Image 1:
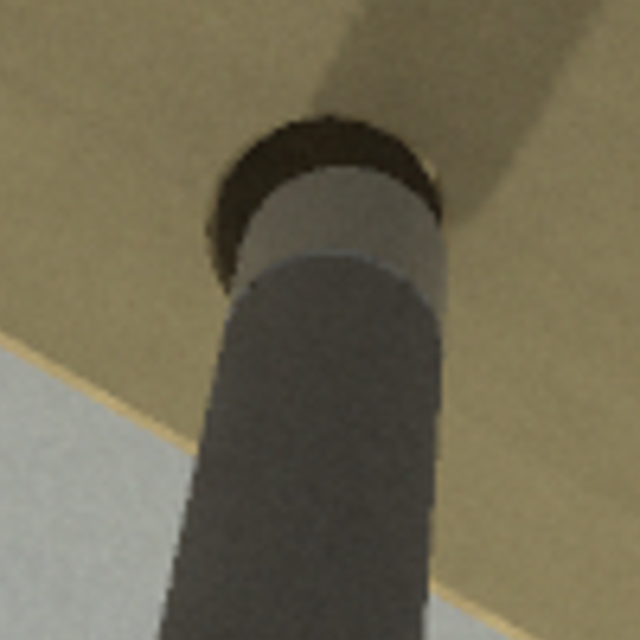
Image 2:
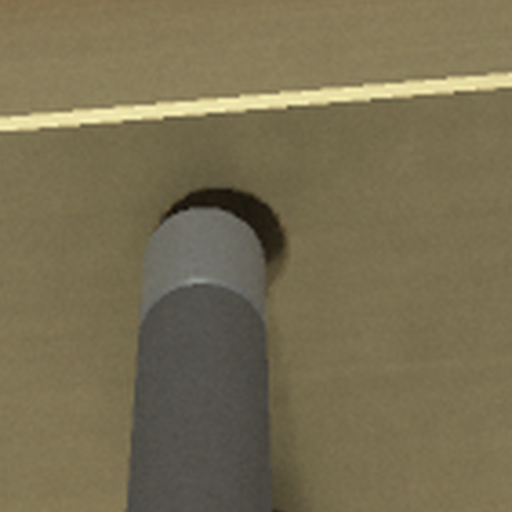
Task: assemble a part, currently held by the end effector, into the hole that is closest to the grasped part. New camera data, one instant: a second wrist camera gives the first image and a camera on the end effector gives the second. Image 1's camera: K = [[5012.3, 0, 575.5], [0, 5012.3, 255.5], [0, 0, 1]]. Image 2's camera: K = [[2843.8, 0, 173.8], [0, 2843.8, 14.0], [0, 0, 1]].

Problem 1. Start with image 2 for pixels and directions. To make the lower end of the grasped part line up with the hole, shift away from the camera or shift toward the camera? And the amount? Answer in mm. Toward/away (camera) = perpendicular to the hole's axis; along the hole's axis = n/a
away, 0.3 mm
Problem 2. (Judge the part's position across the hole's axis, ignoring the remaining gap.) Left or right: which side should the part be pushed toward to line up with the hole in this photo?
right
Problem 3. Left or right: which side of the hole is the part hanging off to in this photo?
left
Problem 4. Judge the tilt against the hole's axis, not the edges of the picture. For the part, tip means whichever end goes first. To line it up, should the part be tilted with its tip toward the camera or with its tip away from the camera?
Tilt it 3° with its tip toward the camera.
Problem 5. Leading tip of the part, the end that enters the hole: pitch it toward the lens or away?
Toward the lens
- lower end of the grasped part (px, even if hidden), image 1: [345, 261]
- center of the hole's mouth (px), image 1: [328, 230]
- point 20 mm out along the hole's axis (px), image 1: [326, 353]
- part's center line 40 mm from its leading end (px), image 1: [297, 599]
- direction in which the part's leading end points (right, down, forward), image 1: [-0.01, -0.27, 0.96]
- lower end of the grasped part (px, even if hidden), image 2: [204, 258]
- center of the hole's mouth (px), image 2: [219, 250]
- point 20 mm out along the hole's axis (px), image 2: [217, 390]
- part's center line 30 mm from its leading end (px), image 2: [200, 458]
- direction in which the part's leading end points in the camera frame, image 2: [0.02, -0.31, 0.95]
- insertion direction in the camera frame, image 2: [0.02, -0.36, 0.93]
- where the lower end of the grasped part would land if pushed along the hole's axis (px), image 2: [204, 246]
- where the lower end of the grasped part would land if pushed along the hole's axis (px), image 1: [345, 250]
